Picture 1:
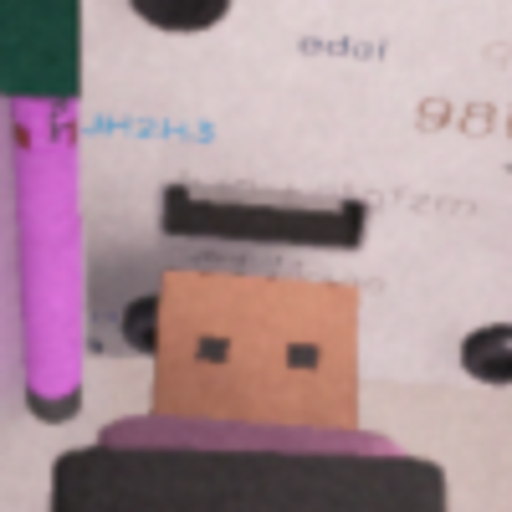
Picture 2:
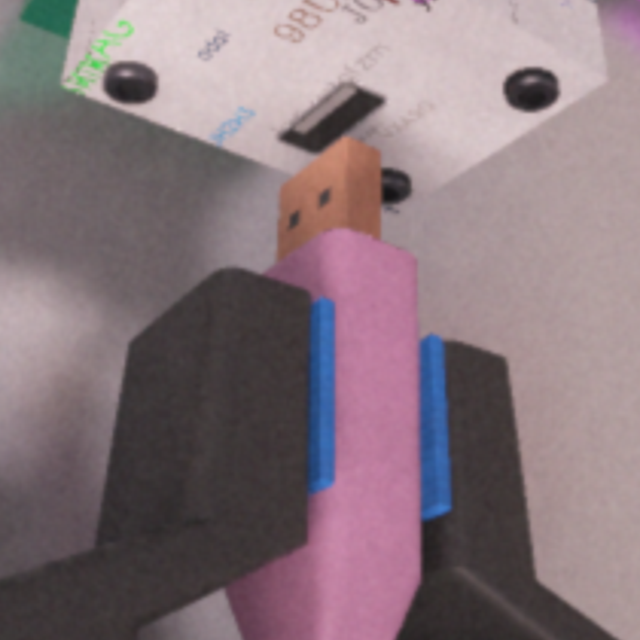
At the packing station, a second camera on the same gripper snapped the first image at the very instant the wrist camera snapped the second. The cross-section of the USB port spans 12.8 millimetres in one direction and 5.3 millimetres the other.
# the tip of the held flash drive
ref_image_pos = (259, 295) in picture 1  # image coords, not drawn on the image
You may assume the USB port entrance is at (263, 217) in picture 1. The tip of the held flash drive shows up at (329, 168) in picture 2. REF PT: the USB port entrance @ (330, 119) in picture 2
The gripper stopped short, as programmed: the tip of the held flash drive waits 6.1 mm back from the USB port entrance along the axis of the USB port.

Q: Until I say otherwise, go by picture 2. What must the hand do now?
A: It's lined up and straight, so push it straight in.
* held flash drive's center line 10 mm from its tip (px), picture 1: (251, 435)
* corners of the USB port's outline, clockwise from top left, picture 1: (163, 183), (368, 200), (358, 250), (161, 234)
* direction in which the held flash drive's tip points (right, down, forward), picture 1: [0.05, -0.89, 0.45]
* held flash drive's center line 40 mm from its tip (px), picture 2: (318, 559)
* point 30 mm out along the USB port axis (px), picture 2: (321, 387)
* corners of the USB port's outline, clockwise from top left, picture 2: (276, 138), (346, 80), (387, 100), (316, 154)
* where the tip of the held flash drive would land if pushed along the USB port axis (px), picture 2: (330, 119)
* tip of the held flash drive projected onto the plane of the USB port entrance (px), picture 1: (263, 217)
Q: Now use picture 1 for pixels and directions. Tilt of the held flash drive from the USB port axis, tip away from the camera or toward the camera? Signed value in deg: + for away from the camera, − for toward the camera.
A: 0
